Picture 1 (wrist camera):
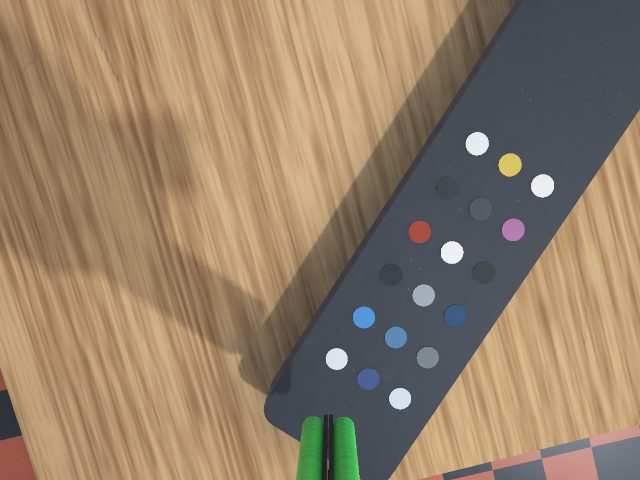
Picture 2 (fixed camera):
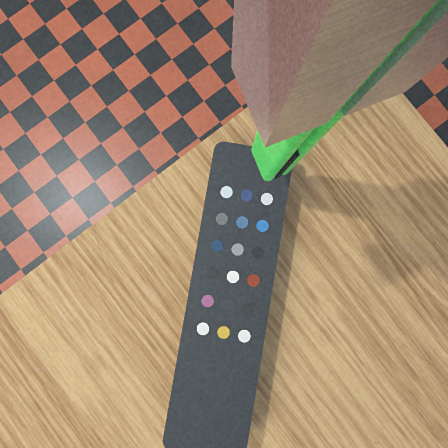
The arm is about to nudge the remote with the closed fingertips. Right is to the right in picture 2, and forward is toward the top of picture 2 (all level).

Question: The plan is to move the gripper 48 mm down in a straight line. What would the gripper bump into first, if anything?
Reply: The remote
